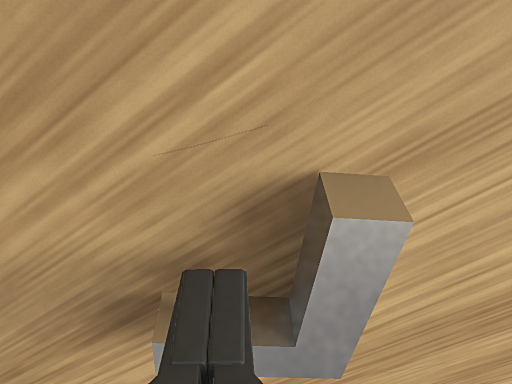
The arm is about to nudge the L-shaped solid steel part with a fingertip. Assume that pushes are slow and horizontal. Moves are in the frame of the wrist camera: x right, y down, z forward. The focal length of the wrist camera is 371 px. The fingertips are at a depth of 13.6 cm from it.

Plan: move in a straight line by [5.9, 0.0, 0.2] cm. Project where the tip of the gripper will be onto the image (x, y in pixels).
[374, 282]

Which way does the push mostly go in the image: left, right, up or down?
right

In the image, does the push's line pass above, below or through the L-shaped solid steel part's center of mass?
Above it

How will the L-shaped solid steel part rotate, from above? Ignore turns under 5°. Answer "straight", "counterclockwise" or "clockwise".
clockwise

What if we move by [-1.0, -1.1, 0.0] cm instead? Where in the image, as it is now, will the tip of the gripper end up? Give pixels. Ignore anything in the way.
[188, 254]

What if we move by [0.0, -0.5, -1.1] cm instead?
[211, 278]

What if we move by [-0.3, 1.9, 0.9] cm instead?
[208, 328]

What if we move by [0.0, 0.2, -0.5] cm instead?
[213, 294]
